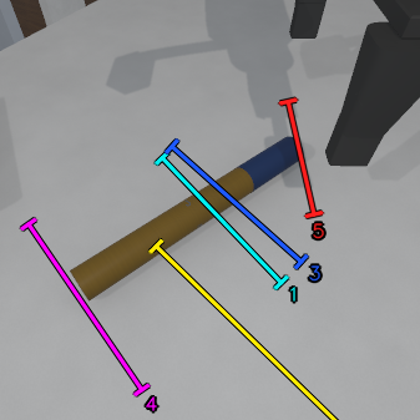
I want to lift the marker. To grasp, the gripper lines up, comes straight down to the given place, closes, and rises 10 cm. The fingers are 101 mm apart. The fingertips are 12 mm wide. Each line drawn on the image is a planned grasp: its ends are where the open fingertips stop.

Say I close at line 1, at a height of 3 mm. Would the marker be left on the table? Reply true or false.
false
